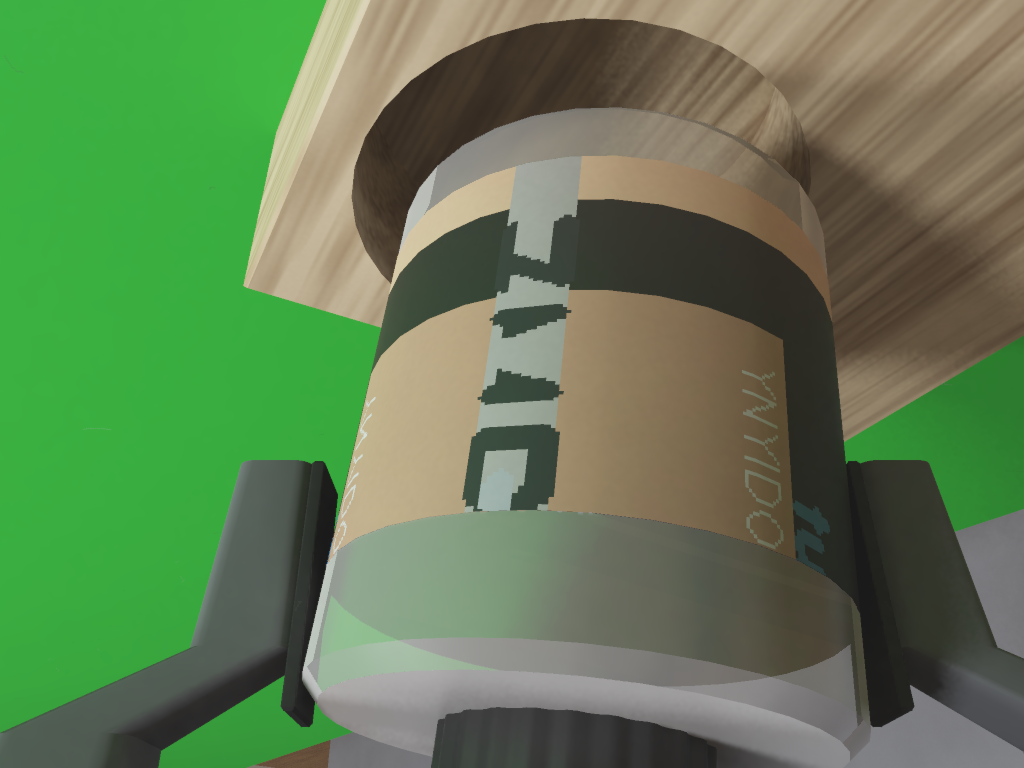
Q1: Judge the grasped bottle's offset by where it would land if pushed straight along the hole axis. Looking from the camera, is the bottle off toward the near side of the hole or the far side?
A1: Far side
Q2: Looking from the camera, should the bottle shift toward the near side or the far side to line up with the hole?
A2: Near side
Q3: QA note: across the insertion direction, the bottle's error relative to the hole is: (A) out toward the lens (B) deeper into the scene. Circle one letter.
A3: B
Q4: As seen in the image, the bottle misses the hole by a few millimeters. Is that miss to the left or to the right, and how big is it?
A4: To the right, 3.8 mm
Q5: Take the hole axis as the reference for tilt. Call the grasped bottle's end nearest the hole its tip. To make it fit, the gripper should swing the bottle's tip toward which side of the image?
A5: Left
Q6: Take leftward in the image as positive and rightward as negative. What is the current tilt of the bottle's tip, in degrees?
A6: -6°
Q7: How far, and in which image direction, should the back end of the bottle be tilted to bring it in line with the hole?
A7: 6° to the right
